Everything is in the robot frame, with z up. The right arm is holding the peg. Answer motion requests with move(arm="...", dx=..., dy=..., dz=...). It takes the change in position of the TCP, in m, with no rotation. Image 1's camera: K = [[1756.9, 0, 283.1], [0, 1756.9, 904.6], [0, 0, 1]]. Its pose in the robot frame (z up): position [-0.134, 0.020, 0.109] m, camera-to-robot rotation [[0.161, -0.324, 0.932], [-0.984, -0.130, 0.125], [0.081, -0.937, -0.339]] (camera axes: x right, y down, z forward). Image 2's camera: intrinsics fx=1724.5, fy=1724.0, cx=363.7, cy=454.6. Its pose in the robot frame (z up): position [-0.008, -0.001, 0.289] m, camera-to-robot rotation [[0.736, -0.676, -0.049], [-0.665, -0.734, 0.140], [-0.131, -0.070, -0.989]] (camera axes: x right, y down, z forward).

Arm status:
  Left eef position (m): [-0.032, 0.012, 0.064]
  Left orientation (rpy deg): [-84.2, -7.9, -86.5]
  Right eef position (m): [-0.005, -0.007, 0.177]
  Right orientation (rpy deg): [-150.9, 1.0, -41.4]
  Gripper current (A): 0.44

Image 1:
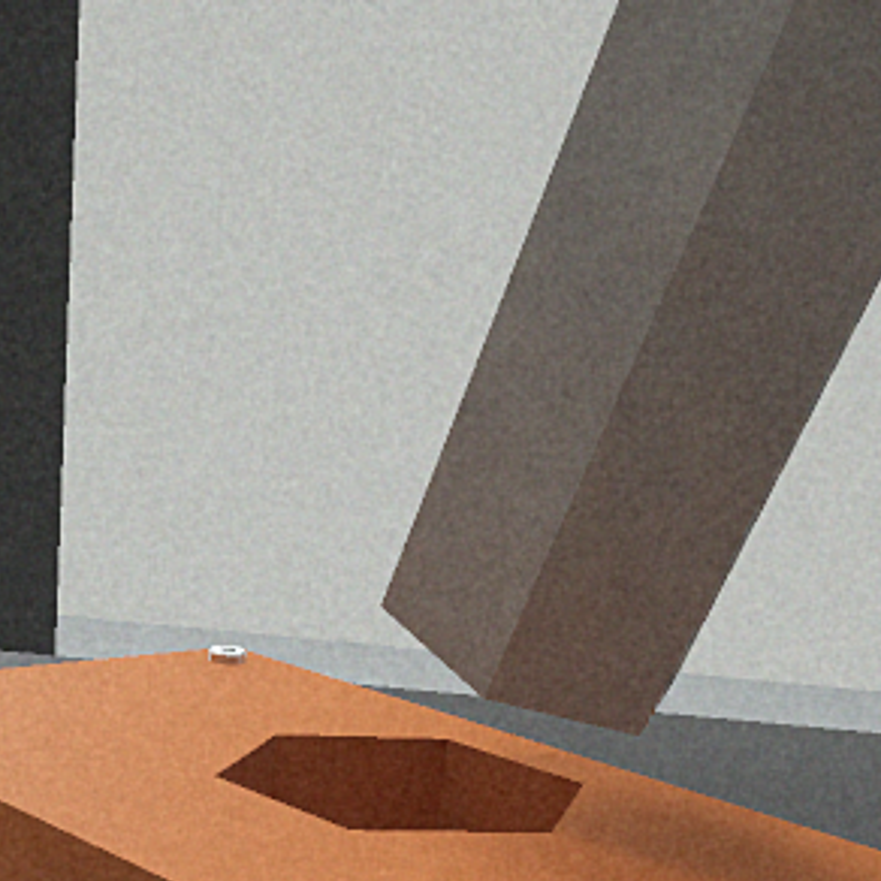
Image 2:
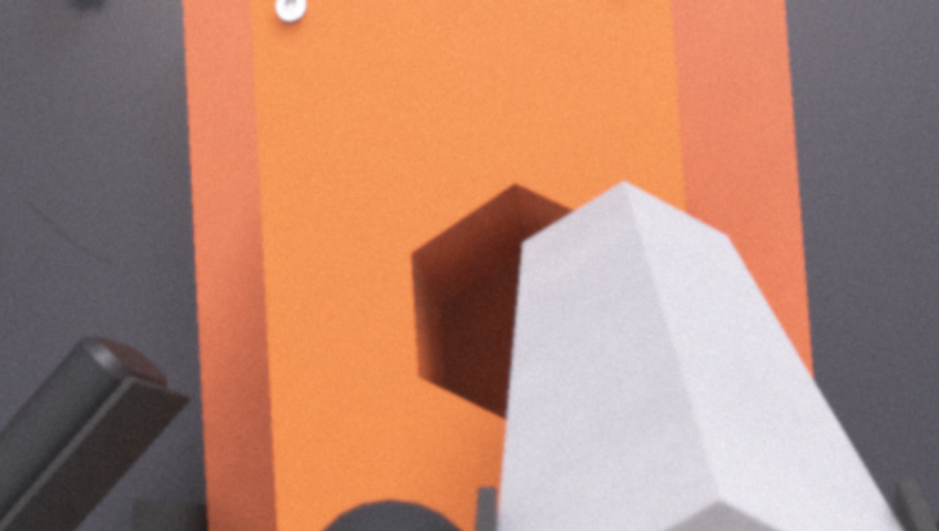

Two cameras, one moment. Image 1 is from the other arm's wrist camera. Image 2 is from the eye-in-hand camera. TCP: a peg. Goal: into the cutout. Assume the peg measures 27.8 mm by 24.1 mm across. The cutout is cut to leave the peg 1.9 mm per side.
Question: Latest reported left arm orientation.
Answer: [-84.2, -7.9, -86.5]

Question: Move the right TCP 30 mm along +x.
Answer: move(arm="right", dx=0.030, dy=0.000, dz=0.000)
